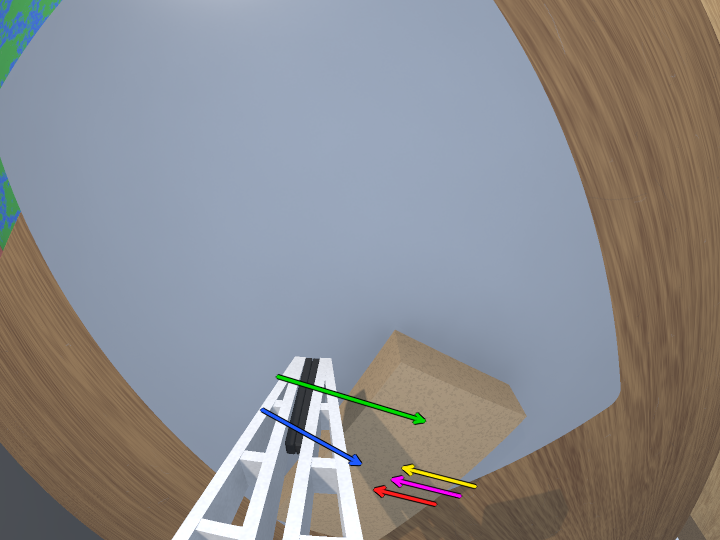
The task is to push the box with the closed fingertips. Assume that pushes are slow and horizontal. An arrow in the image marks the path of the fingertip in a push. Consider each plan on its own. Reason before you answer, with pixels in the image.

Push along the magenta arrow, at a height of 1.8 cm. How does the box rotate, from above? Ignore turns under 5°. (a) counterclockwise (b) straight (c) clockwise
Center of mass: (380, 466)
Path: (459, 496) to (393, 479)
The line of the push goes through the center of mass.
That leaves almost no lever to turn it.
Answer: b

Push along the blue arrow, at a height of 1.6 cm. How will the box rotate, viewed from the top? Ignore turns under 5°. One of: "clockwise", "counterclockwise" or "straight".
Center of mass: (380, 466)
Path: (262, 409) to (359, 463)
The line of the push goes through the center of mass.
That leaves almost no lever to turn it.
Answer: straight
